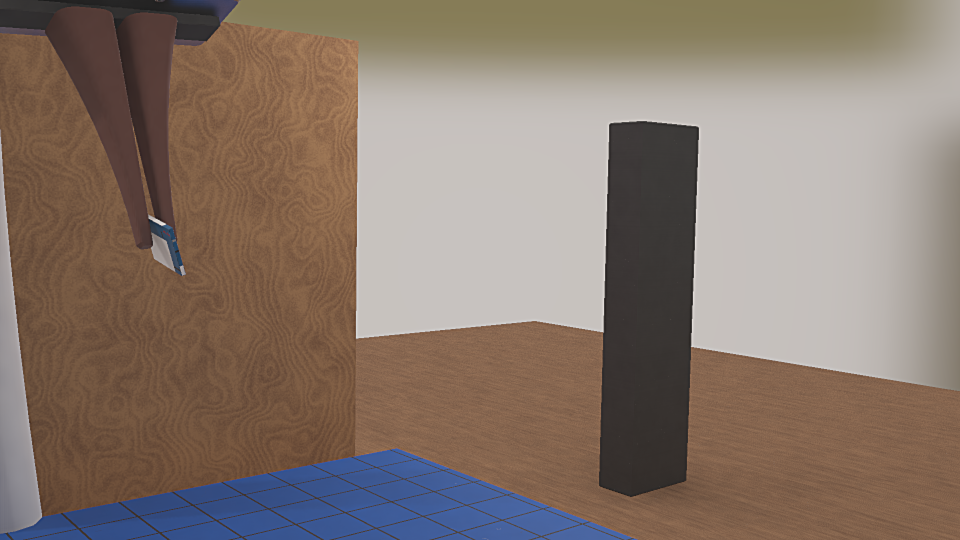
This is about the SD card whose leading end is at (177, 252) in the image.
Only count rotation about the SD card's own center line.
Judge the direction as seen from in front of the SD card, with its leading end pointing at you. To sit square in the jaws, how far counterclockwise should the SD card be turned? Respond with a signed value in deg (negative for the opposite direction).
-17

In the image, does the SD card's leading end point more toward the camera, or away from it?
Toward

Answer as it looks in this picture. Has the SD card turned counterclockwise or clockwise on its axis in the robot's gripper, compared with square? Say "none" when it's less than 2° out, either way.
Counterclockwise
